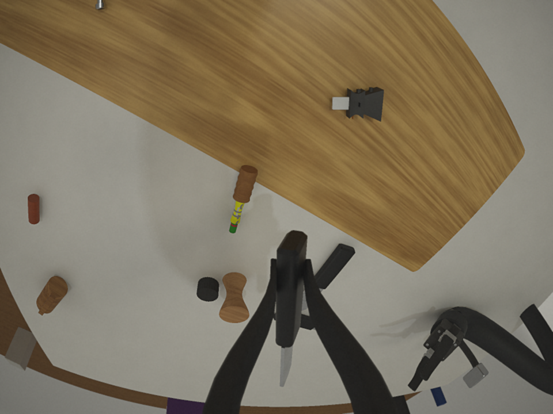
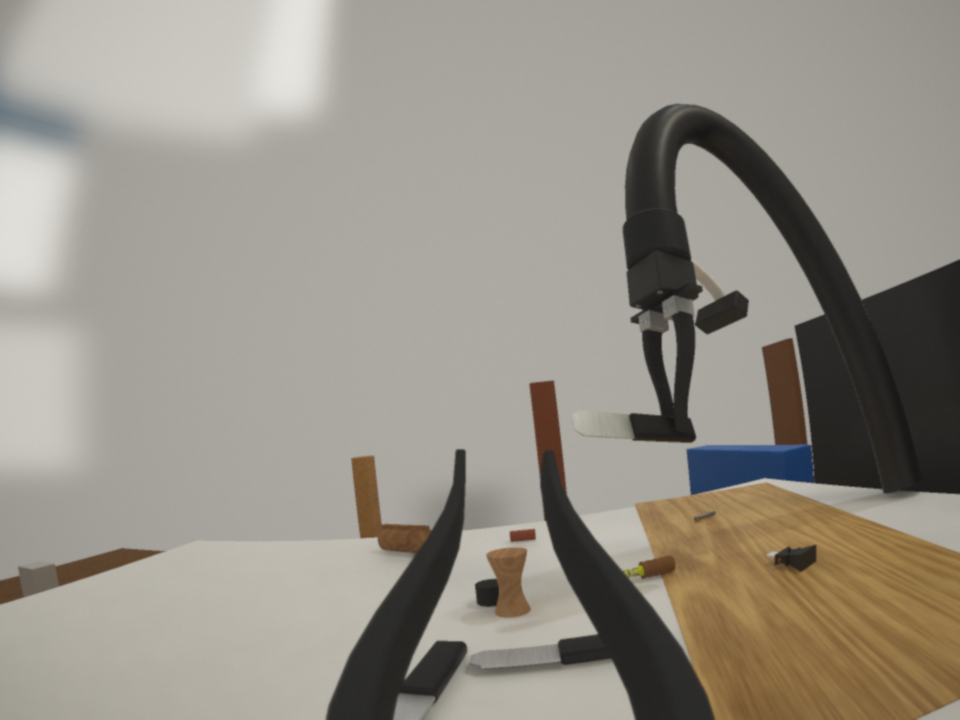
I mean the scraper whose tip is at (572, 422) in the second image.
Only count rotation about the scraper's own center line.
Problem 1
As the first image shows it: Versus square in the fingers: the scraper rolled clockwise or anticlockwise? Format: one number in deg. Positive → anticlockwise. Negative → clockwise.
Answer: -18
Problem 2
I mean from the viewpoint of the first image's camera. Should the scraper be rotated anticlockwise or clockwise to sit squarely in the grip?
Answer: anticlockwise
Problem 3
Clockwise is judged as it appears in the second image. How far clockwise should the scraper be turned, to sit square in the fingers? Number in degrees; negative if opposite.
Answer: 18
